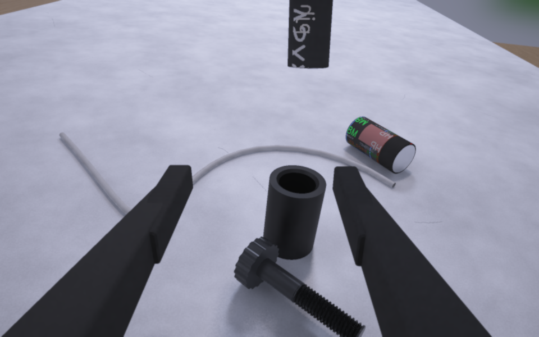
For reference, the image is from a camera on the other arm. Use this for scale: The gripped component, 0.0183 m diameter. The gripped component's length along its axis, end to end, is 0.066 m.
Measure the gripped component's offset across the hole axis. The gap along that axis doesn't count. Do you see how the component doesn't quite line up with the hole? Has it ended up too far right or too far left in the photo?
It's ended up too far left.

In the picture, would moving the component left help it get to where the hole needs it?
No

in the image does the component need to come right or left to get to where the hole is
right

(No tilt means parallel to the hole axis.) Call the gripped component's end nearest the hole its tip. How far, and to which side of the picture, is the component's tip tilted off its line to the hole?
6° to the right

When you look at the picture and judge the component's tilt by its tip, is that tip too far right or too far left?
The tip is too far right.

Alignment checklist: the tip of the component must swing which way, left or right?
left

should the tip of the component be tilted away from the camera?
yes

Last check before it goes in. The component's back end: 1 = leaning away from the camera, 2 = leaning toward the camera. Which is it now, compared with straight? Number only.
1

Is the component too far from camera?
Yes

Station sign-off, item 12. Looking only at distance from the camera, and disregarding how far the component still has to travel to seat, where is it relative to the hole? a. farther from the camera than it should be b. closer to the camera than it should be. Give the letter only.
a

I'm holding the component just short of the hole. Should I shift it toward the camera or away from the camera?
I should shift it toward the camera.
